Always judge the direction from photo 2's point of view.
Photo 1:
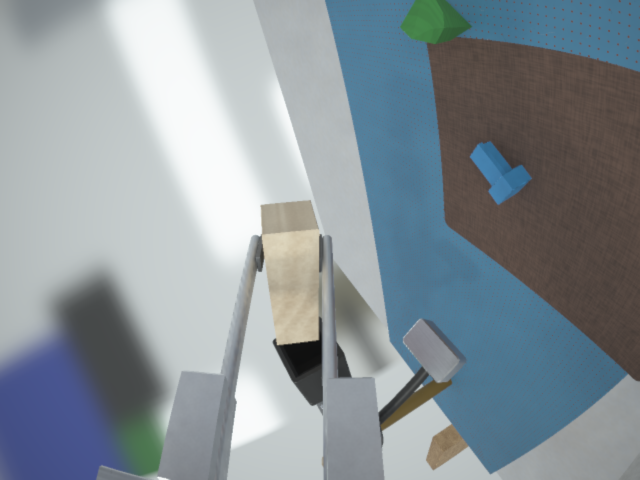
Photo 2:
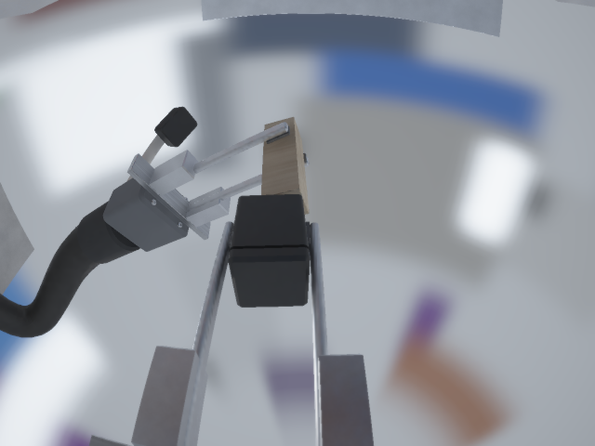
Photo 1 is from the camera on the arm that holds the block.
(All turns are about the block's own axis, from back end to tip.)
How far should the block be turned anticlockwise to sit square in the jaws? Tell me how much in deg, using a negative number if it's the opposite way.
+10
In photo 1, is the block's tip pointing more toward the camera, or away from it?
away
